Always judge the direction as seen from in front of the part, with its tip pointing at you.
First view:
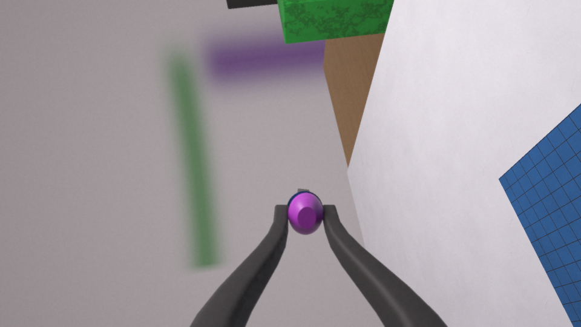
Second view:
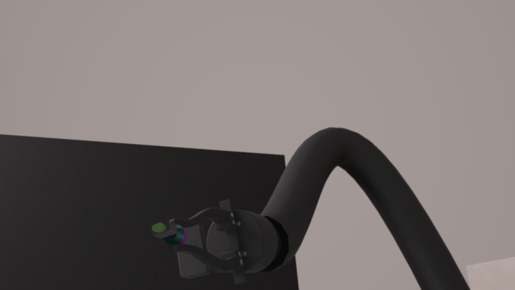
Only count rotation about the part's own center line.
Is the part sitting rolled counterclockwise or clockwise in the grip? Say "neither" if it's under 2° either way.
Counterclockwise
